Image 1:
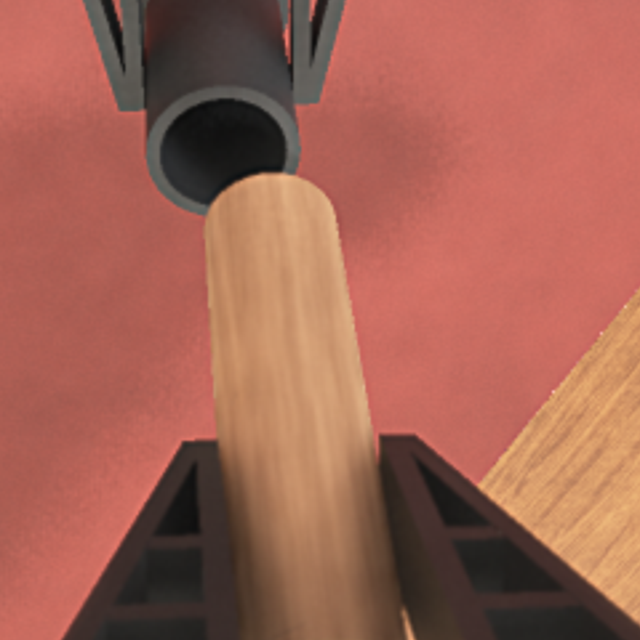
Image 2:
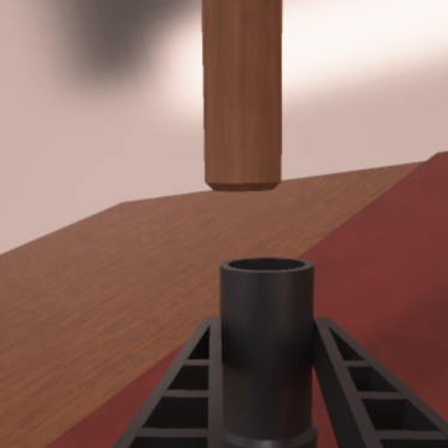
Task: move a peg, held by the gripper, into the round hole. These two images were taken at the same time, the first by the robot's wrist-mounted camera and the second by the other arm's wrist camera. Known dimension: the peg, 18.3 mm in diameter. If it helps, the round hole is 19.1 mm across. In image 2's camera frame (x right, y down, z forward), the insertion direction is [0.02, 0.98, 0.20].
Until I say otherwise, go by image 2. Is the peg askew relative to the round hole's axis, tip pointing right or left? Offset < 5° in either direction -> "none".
none
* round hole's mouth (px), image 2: (266,264)
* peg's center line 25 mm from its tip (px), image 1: (282,335)

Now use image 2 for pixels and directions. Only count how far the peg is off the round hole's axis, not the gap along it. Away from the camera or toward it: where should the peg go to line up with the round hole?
Away from it
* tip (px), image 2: (243,190)
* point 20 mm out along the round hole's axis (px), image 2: (266,181)
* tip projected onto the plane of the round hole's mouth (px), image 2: (243,264)
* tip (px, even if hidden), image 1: (269,220)
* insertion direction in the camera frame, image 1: [-0.02, -0.69, 0.72]
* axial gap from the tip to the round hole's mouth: 18.1 mm
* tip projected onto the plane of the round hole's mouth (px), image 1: (260,148)
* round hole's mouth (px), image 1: (223,154)
